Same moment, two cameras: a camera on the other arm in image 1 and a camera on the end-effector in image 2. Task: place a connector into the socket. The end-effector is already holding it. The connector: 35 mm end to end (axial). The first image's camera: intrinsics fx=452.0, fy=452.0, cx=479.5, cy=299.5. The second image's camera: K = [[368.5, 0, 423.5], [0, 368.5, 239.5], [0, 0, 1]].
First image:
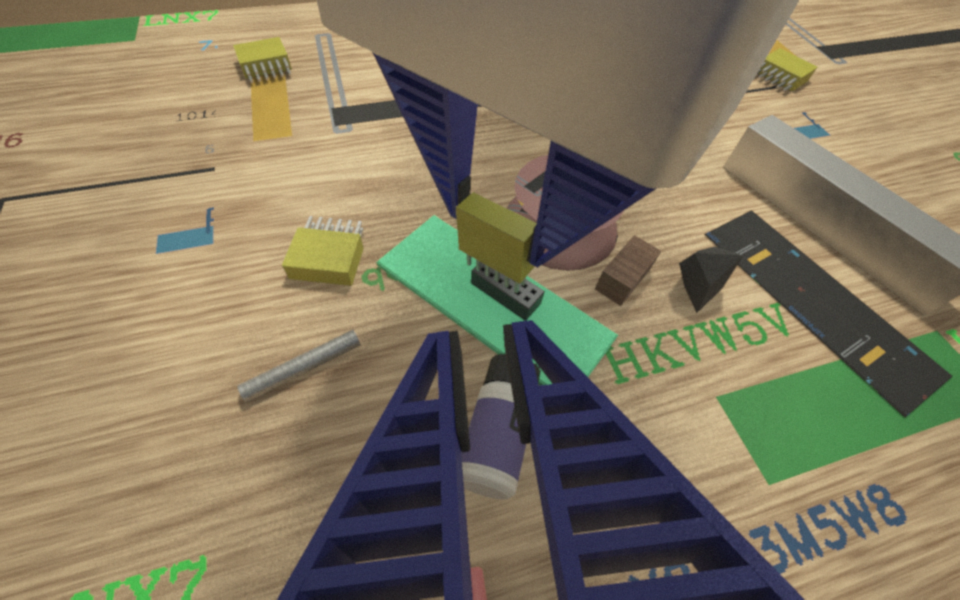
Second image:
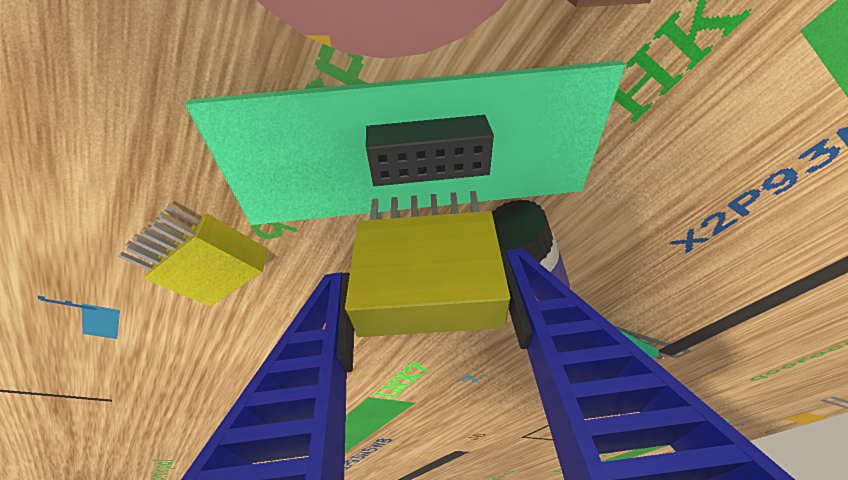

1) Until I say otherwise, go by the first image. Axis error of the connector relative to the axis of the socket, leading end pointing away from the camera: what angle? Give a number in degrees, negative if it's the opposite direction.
-2
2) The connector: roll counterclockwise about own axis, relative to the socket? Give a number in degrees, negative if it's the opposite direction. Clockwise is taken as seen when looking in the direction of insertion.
2
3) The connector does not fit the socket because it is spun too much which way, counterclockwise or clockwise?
counterclockwise
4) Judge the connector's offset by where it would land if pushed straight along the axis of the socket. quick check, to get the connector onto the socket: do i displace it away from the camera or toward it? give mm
away from the camera, 4 mm
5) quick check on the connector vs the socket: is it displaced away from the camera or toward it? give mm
toward the camera, 4 mm
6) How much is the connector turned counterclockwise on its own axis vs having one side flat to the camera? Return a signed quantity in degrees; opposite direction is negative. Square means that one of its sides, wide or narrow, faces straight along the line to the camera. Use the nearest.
-34
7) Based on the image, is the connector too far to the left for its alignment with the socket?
Yes
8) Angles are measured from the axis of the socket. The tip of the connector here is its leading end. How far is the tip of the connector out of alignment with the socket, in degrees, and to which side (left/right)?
4 degrees, right
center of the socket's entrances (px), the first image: (507, 280)
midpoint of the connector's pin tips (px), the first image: (495, 273)
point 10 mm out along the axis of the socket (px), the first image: (510, 267)
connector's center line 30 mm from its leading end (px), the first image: (497, 224)
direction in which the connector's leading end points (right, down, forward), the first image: [0.01, 0.58, 0.81]
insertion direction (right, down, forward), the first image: [-0.05, 0.55, 0.84]
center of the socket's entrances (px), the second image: (431, 162)
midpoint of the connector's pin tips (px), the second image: (424, 204)
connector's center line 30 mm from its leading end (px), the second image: (428, 299)
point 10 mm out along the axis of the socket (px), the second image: (435, 186)
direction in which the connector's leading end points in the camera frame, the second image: [-0.02, -0.73, 0.68]
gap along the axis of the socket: 9 mm
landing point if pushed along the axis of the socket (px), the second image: (421, 183)
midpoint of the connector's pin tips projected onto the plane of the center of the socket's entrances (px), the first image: (494, 285)
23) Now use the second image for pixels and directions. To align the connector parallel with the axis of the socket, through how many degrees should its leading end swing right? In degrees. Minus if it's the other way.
-4
